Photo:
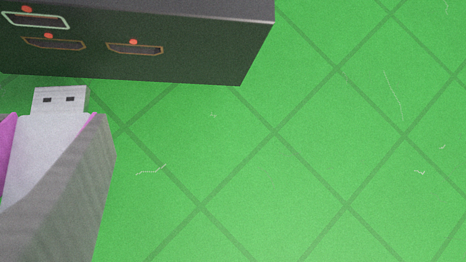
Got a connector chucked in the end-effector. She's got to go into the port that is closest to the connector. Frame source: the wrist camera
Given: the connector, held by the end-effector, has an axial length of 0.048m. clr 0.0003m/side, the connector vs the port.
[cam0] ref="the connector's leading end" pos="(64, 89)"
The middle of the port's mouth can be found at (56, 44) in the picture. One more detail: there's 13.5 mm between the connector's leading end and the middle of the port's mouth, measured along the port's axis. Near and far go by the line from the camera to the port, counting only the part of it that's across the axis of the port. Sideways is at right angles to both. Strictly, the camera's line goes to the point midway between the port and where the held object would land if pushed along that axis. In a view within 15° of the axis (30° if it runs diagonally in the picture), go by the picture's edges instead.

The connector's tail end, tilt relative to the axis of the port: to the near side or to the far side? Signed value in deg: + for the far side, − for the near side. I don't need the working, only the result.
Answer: -9

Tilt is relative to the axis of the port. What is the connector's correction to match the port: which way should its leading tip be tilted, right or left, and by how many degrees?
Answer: Left, 2 degrees

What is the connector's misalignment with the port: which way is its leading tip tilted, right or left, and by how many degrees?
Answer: Right, 2 degrees

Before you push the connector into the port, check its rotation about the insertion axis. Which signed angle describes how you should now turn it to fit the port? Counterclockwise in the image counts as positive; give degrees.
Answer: -9°

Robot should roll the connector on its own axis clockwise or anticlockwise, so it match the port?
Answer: clockwise

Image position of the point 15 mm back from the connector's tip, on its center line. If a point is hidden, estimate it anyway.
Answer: (57, 139)

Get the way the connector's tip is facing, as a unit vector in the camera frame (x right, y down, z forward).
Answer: [-0.05, -0.94, 0.34]

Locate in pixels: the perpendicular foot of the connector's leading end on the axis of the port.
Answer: (50, 88)

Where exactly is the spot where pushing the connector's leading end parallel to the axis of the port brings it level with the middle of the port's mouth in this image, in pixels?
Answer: (69, 44)
